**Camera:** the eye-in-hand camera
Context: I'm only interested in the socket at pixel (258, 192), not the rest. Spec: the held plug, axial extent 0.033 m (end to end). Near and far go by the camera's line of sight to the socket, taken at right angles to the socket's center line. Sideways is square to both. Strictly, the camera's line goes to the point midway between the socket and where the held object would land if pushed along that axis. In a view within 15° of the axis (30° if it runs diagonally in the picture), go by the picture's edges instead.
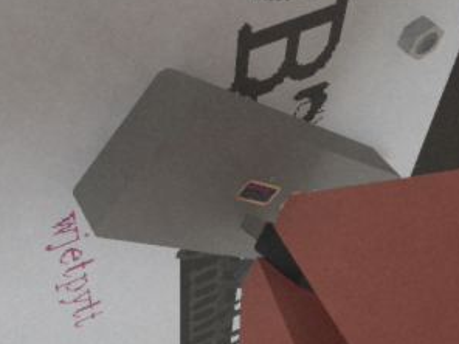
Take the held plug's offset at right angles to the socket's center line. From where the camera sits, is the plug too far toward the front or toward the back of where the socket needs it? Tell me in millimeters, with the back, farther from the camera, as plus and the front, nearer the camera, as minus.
+5 mm
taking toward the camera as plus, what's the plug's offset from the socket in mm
-5 mm
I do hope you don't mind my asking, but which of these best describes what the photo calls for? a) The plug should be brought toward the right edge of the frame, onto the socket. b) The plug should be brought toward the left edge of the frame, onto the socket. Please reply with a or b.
a
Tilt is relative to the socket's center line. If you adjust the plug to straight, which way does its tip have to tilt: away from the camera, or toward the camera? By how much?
Toward the camera, 29 degrees
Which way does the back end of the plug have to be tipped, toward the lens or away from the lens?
Away from the lens
